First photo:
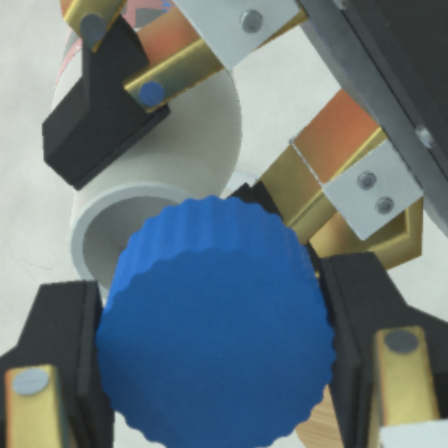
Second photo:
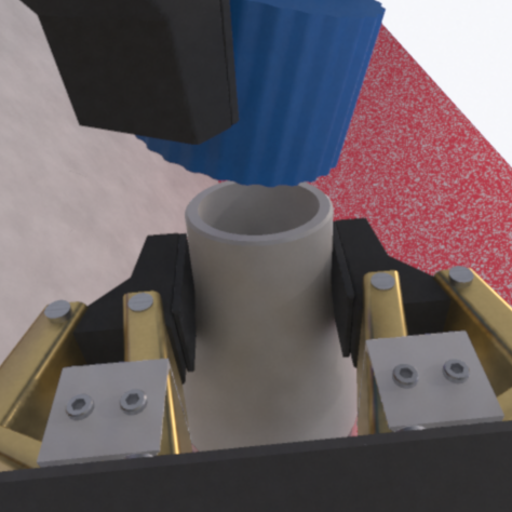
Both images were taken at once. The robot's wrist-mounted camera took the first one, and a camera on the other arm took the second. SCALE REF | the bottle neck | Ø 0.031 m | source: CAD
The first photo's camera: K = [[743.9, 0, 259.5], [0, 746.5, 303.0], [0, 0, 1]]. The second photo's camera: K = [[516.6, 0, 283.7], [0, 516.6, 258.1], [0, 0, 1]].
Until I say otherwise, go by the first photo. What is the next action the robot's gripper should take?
Tilt the held cap's back end 3° right and 14° away from the camera, pivoting on its leading end. Move the held cap 12 mm left and 5 mm away from the camera. Then guide it straight on.
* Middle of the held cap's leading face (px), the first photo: (215, 292)
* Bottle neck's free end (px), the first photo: (148, 251)
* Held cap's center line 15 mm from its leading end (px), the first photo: (216, 332)
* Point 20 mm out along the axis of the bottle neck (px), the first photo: (147, 317)
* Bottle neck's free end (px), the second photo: (258, 205)
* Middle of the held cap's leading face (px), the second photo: (238, 131)
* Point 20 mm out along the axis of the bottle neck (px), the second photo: (253, 109)
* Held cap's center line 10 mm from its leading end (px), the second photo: (248, 72)
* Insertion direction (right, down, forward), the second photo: [0.02, 0.84, 0.54]
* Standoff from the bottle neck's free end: 20 mm
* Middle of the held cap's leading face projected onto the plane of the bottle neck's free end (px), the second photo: (245, 236)
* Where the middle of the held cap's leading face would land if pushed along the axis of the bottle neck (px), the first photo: (208, 227)
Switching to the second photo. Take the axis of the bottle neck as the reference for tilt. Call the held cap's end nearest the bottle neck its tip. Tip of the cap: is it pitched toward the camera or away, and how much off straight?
Away, 6°
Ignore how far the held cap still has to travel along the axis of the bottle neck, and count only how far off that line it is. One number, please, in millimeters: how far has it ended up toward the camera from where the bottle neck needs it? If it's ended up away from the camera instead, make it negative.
+13 mm
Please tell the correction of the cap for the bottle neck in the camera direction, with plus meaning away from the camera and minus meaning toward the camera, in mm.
+13 mm
